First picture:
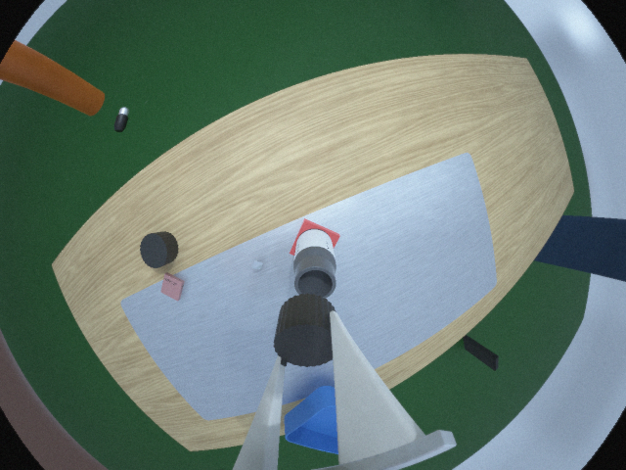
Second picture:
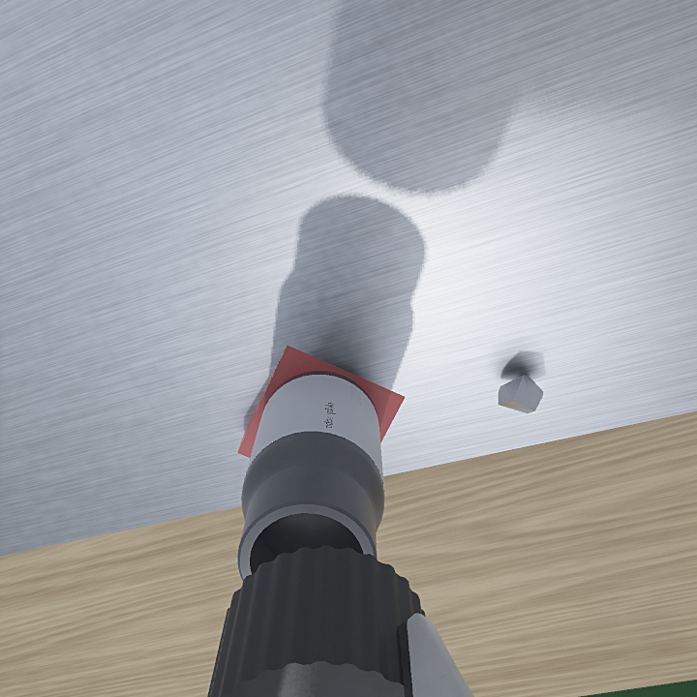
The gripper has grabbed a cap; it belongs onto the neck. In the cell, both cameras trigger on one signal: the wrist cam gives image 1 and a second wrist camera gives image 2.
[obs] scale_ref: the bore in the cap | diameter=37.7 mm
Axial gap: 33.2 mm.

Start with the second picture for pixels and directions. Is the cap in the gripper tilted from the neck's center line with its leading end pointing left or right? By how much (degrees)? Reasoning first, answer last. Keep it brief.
Leading end at (325, 631)
10 mm back along its center line: (324, 666)
If it were straight, that would be at (324, 665)
The difference has a component of 0.3 px right
At about 5.04 px/mm, that's 0.3 / 5.04 = 0.1 mm
Its rear end leans asin(0.1 / 10) = 1° that way, so its leading end points left
Answer: Left, 1 degree
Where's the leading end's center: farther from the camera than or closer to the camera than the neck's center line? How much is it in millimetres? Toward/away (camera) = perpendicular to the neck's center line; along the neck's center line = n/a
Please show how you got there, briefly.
The second picture: leading end at (325, 631), neck at (307, 563)
The first picture: leading end at (307, 316), neck at (315, 284)
Let g be the gap along the axis, d the offset away from the second picture's camera, and s the offset to the right in the second picture
s ≈ 5.4 mm
In the second picture it looks 13.3 mm out along the axis: 0.57 g + 0.82 d - 0.02 s = 13.3
In the first picture it looks 23.7 mm out along the axis: 0.56 g - 0.83 d - 0.08 s = 23.7
Solving: g = 33.2 mm, d = -6.7 mm
Answer: Closer, 6.7 mm
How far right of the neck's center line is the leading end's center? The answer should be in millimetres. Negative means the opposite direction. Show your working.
Leading end at (325, 631), neck at (307, 563)
Gap along the axis ≈ 33.2 mm
Pushed straight on, it lands at (330, 542)
Its miss has a component of 21.4 px right
Scale that way ≈ 3.93 px/mm
Offset = 21.4 / 3.93 = 5.4 mm
Answer: +5.4
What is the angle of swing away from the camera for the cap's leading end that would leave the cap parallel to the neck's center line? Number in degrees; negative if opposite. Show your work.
Leading end at (325, 631)
10 mm back along its center line: (324, 666)
If it were straight, that would be at (324, 665)
The difference has a component of 0.8 px farther from the camera
At about 4.09 px/mm, that's 0.8 / 4.09 = 0.2 mm
Its rear end leans asin(0.2 / 10) = 1° that way, so its leading end points closer to the camera
Answer: +1
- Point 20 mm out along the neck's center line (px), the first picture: (315, 299)
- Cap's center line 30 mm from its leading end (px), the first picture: (306, 346)
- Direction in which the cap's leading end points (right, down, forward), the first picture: [0.00, -0.34, 0.94]
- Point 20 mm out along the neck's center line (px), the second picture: (302, 615)
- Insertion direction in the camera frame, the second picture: [0.00, -0.32, 0.95]
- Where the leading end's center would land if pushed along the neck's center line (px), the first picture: (308, 290)
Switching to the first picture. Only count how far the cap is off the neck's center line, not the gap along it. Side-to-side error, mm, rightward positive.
-5.9 mm
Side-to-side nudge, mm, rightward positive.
5.9 mm
